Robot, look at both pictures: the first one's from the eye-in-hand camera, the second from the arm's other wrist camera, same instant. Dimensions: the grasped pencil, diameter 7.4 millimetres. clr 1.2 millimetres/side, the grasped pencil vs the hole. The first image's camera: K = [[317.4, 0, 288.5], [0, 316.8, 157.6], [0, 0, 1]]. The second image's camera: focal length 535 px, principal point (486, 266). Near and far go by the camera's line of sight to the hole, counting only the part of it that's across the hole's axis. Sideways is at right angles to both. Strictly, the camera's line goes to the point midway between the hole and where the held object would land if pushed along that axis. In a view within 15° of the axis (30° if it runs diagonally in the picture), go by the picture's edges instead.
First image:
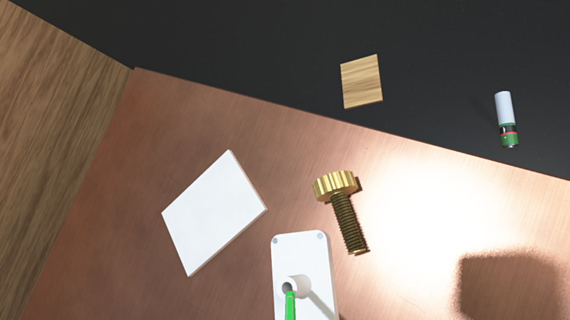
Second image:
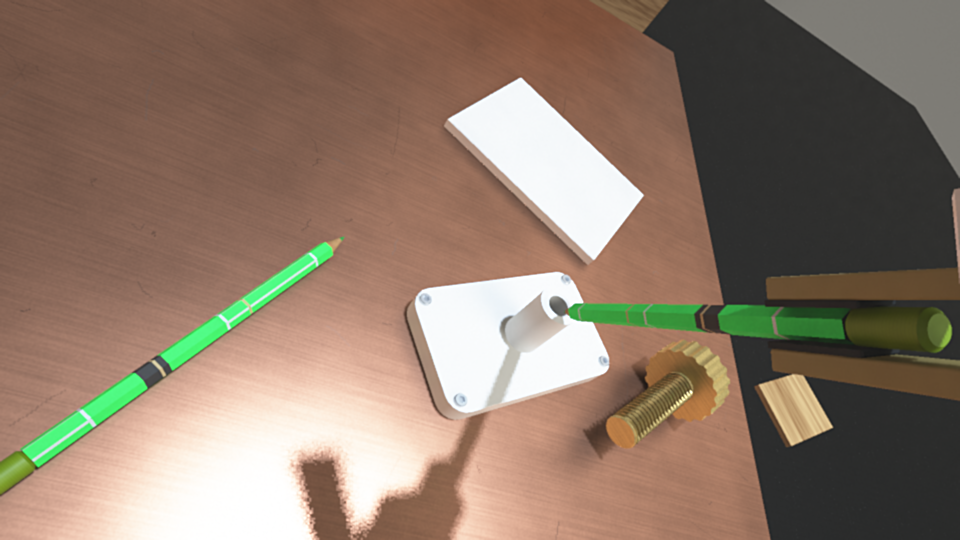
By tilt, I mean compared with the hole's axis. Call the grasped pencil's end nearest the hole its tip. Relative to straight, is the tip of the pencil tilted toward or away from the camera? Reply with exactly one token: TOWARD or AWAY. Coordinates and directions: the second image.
AWAY

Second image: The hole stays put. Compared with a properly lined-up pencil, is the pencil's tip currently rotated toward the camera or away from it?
The tip is rotated 26° away from the camera.

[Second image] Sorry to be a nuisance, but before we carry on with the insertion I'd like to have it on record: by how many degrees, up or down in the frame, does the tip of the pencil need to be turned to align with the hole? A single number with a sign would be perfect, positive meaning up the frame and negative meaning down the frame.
-16°

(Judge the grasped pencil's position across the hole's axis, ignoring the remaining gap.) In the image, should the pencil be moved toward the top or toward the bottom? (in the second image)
Top

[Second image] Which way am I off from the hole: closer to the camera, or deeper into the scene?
Closer to the camera.

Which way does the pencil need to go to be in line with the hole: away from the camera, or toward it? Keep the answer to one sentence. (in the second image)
It needs to go away from the camera.

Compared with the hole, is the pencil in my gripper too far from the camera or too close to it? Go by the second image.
It's too close to the camera.
